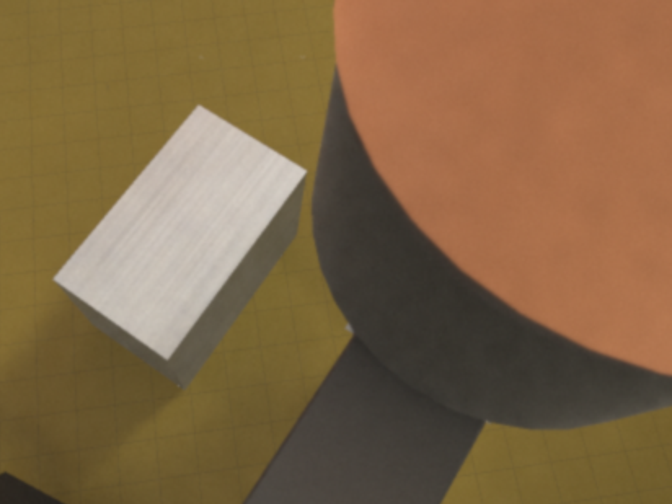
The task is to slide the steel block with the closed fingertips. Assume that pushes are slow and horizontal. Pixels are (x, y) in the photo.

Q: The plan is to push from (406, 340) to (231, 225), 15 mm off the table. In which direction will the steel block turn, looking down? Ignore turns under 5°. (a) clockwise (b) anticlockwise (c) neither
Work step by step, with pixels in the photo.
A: In the photo, it goes mostly left.
The center of mass is at (191, 253). Projected to the push's height, it's at (193, 262).
The push's line passes above the center of mass.
Pushing left, above the center of mass, turns it counterclockwise.
Answer: b
